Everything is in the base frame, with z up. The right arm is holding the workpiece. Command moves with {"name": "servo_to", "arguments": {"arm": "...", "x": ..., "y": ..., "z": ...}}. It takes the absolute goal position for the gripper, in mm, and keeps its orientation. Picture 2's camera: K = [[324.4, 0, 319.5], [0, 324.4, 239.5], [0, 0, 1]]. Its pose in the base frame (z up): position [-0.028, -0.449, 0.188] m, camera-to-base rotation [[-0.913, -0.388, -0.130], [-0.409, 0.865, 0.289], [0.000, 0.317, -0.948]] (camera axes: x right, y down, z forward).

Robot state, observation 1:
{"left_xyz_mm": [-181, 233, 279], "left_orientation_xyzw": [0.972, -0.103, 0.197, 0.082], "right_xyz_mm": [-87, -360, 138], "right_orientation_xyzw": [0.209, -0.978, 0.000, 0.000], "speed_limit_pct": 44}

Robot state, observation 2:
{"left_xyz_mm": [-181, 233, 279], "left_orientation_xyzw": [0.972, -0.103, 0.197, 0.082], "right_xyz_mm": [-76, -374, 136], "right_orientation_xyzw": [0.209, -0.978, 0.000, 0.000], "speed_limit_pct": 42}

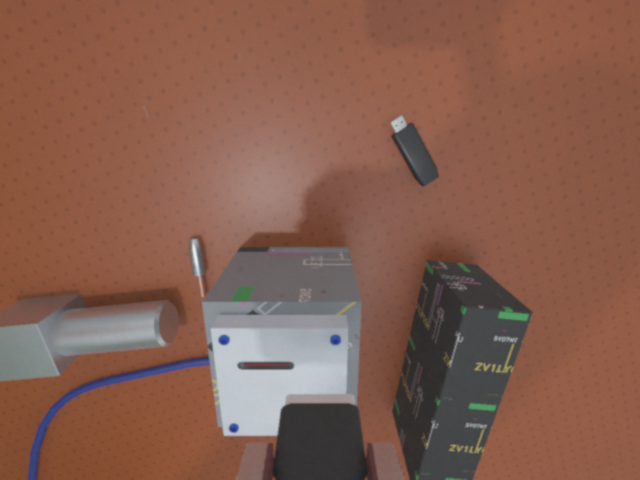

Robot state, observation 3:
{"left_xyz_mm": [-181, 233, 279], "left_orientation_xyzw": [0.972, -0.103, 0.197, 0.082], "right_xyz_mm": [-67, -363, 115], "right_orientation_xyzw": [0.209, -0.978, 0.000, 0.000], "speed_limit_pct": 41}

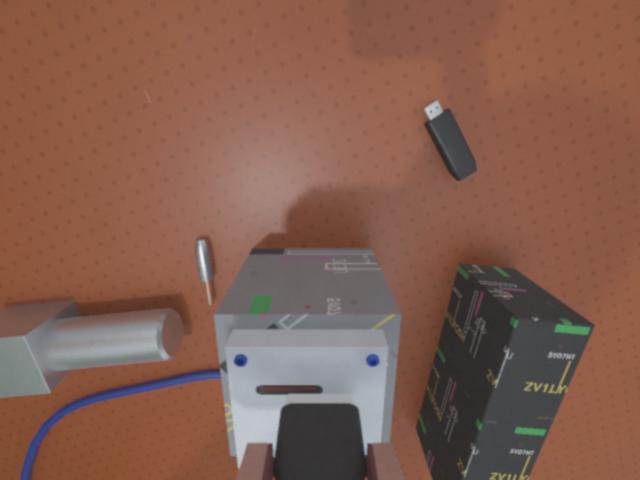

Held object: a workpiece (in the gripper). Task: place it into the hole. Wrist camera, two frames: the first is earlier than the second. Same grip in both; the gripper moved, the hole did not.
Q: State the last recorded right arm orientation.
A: [0.209, -0.978, 0.000, 0.000]
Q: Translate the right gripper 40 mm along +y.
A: {"name": "servo_to", "arguments": {"arm": "right", "x": -67, "y": -323, "z": 115}}
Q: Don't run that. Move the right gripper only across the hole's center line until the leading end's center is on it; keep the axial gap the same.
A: {"name": "servo_to", "arguments": {"arm": "right", "x": -56, "y": -358, "z": 115}}
